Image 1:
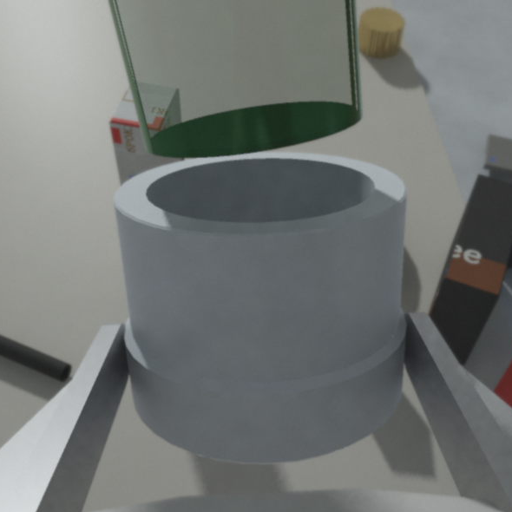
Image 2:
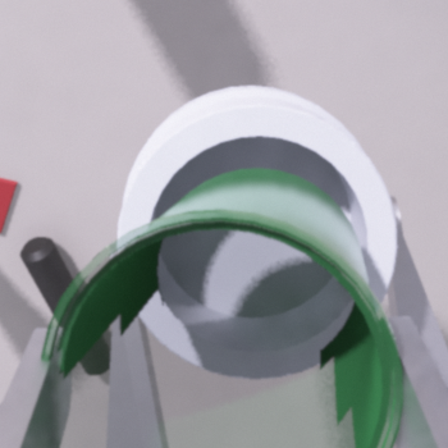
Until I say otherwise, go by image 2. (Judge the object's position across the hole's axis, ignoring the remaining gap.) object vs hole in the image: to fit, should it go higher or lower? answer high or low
high

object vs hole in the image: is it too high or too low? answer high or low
low

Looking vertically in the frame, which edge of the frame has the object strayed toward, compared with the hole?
The bottom edge

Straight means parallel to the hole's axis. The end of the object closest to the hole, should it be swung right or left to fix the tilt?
It should be swung left.
